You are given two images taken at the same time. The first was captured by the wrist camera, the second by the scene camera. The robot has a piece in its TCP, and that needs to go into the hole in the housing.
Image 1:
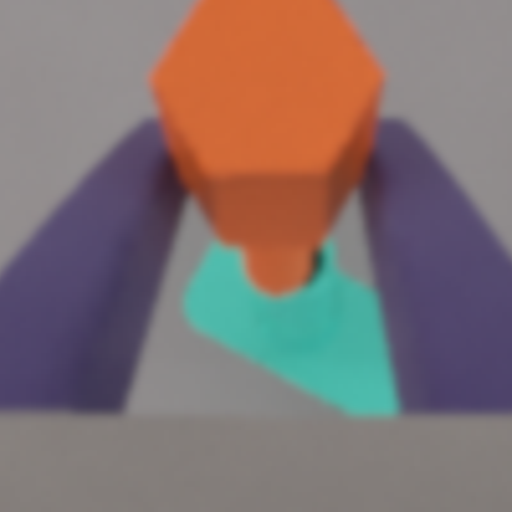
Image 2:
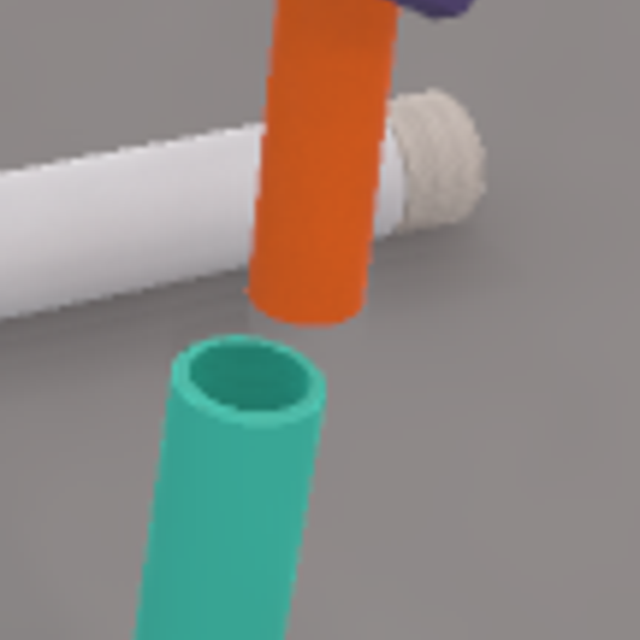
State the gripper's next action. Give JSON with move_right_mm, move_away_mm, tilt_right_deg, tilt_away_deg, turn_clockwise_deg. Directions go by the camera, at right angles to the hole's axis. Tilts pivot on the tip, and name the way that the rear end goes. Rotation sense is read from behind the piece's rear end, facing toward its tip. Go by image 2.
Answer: {"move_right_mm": -3.8, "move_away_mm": 0.0, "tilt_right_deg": 3, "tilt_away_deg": 1, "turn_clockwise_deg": 0}
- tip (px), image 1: [277, 263]
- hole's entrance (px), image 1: [293, 257]
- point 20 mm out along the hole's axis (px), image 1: [290, 231]
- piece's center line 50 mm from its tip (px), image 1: [272, 169]
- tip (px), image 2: [305, 293]
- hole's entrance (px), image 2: [249, 376]
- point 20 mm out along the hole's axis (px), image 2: [279, 190]
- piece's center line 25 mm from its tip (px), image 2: [332, 51]
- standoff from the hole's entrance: 10 mm
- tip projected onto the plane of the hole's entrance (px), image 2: [291, 383]
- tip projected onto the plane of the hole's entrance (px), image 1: [279, 274]
